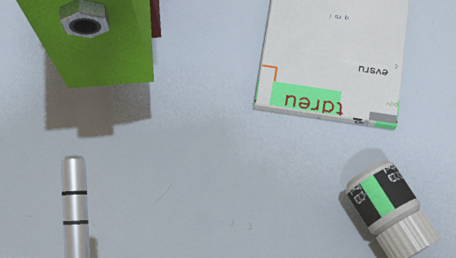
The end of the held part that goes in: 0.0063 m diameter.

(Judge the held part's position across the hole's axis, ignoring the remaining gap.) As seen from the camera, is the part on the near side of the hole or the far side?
near
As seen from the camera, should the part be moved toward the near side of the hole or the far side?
far
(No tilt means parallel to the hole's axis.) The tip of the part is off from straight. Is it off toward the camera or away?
toward
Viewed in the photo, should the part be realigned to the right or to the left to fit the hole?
Right
